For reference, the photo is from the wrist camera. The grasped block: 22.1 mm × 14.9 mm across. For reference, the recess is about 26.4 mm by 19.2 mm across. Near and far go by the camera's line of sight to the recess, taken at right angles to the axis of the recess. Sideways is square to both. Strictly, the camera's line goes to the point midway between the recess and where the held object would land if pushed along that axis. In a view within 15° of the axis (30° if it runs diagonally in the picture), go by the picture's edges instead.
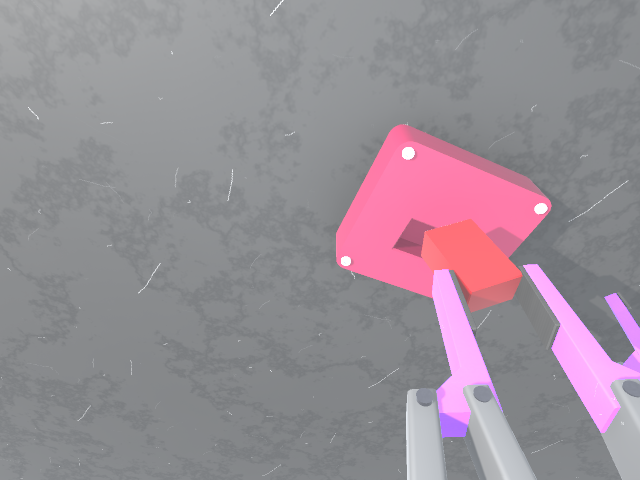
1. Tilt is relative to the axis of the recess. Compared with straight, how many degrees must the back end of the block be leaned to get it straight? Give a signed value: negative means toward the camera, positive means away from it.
-15°
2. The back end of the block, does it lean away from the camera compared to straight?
Yes
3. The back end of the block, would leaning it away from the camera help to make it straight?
No
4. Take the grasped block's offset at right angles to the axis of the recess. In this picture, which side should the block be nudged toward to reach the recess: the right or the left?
It should be nudged toward the left.
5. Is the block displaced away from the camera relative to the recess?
No
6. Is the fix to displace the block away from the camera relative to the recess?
Yes
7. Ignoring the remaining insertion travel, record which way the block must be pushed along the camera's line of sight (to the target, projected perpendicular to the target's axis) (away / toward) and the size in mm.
Away, 15 mm
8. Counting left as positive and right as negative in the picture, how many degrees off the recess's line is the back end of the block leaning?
-13°
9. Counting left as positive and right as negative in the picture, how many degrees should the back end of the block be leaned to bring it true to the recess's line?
13°
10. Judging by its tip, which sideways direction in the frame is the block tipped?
Left
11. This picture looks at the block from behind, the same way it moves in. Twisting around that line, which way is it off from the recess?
Counterclockwise.
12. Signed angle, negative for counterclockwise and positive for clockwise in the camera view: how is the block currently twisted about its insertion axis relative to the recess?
-28°
